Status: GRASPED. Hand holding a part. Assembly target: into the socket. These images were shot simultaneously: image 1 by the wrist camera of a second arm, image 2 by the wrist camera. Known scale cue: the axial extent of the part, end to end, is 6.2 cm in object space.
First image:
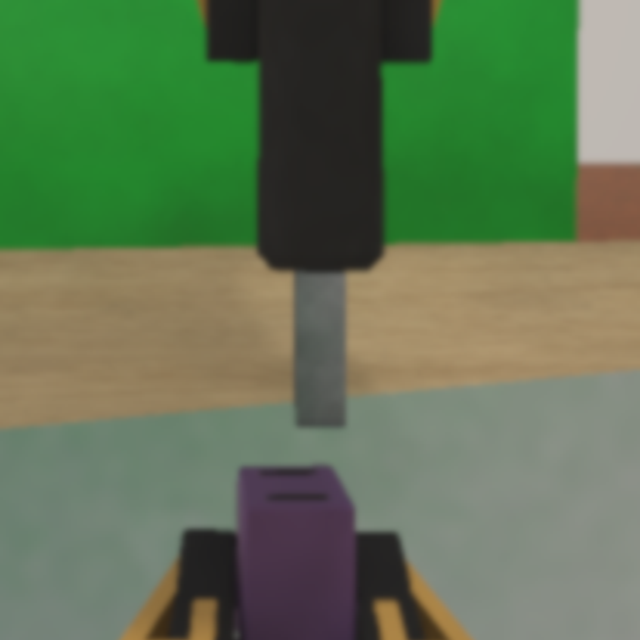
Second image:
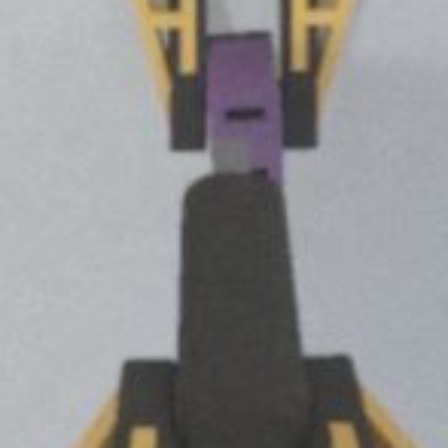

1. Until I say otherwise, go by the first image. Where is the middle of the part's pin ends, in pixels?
[318, 416]

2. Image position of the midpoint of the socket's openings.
[292, 484]

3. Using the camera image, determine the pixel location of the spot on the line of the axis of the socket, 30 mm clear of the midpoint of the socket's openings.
[293, 238]

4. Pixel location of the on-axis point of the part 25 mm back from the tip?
[318, 215]

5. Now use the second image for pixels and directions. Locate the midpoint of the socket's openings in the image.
[246, 145]

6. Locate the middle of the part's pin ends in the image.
[229, 173]

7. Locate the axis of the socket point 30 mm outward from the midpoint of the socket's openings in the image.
[254, 260]

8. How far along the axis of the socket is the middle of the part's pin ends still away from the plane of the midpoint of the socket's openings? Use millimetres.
7.9 mm

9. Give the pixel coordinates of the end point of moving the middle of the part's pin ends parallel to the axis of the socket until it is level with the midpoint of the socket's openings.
[228, 146]

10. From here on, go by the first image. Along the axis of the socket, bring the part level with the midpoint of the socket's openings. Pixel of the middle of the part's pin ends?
[318, 484]

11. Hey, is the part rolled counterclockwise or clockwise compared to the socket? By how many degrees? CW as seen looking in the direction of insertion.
4.2° clockwise

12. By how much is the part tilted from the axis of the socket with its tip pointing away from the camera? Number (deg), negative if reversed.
0.0

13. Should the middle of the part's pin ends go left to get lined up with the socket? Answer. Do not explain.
yes

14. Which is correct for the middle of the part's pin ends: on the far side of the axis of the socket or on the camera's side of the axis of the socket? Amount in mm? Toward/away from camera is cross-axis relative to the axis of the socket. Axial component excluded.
0.2 mm to the far side
